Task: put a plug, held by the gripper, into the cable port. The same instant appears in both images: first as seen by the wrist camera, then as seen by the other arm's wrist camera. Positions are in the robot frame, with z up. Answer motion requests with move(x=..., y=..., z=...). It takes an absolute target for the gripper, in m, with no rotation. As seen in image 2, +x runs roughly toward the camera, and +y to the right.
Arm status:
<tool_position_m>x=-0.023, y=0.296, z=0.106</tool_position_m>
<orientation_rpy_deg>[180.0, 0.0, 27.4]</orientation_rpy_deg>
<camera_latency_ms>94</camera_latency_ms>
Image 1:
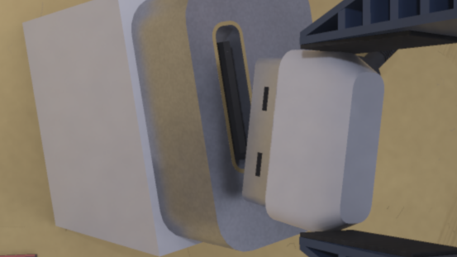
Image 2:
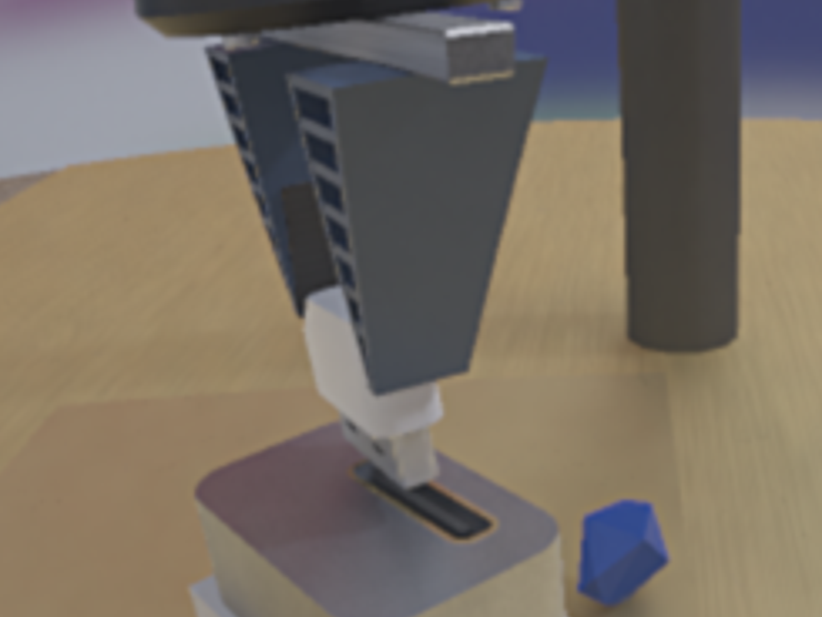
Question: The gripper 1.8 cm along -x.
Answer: move(x=-0.041, y=0.296, z=0.106)
